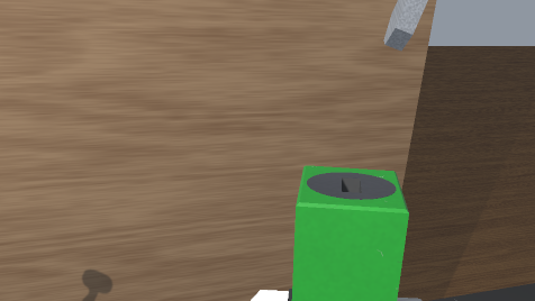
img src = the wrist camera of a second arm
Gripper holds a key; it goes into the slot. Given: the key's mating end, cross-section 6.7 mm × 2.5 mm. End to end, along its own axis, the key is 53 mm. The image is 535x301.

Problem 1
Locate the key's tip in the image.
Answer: (392, 45)
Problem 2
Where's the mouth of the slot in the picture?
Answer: (351, 185)
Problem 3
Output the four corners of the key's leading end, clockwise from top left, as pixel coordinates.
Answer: (383, 40), (400, 46), (401, 51), (384, 44)
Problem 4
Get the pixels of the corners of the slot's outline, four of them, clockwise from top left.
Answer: (341, 177), (360, 178), (361, 193), (341, 192)
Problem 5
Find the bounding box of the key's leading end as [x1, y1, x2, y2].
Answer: [383, 40, 401, 51]
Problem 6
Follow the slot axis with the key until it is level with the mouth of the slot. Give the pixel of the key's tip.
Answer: (378, 173)
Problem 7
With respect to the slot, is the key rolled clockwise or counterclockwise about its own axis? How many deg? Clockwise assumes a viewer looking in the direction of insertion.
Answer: counterclockwise, 3°
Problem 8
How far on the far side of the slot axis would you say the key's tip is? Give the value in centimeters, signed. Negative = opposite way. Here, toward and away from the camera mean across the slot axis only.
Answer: 0.71
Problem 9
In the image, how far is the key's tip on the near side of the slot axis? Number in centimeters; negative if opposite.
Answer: -0.71
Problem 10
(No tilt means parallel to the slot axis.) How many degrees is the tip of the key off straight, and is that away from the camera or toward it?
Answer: 11°, away from the camera
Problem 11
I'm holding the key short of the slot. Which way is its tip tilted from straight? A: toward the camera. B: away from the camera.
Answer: B
